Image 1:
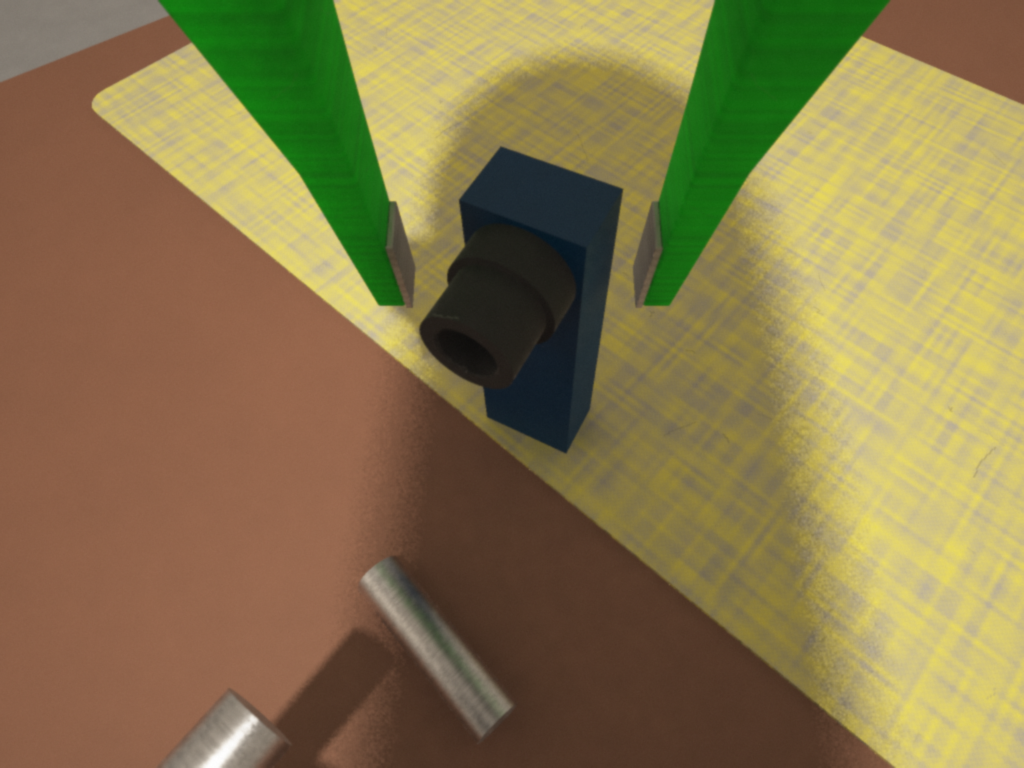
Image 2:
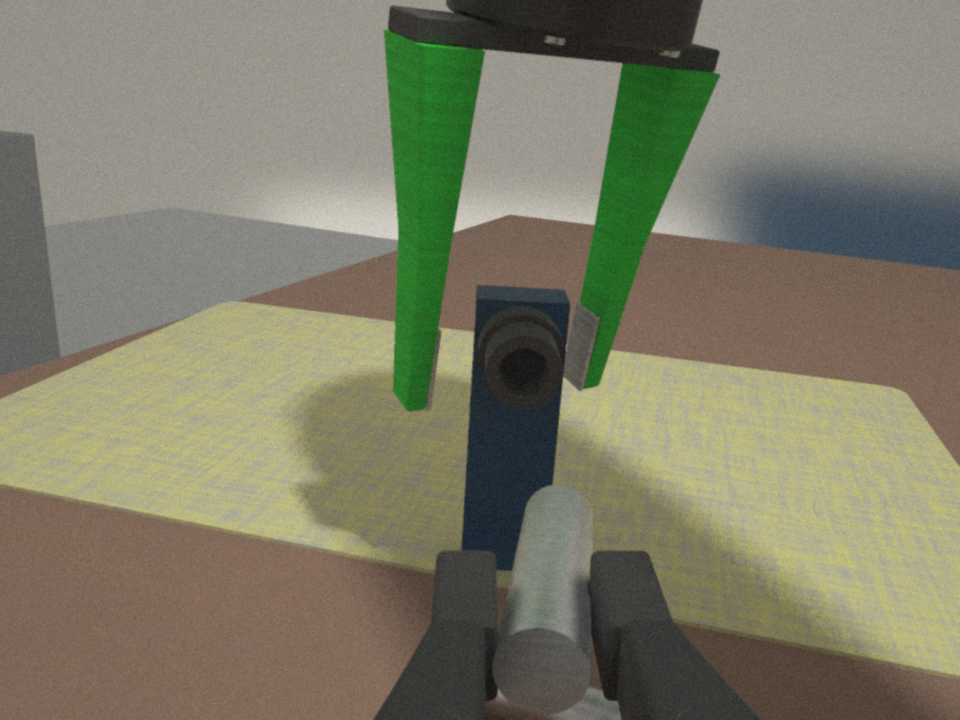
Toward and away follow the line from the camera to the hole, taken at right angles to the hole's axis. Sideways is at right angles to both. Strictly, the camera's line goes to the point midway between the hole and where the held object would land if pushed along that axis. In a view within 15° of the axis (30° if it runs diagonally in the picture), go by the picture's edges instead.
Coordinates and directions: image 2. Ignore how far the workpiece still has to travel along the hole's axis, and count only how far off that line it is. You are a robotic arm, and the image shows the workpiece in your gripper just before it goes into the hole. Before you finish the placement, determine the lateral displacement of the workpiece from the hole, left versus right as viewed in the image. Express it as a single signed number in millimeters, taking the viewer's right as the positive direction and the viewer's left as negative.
+2.3 mm

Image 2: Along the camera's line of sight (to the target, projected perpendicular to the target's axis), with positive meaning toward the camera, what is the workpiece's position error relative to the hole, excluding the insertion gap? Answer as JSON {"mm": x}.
{"mm": -4.7}

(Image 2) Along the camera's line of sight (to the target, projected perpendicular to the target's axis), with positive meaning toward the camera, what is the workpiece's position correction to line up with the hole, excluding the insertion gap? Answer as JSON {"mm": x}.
{"mm": 4.7}

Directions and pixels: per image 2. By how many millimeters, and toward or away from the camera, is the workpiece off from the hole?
4.7 mm away from the camera.

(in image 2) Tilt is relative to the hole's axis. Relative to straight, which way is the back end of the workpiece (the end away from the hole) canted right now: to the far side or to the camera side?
Camera side

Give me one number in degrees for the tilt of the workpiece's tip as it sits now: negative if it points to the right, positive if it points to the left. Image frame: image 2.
-7°

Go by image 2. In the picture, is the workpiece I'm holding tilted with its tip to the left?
No

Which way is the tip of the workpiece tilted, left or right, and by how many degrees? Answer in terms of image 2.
Right, 7 degrees
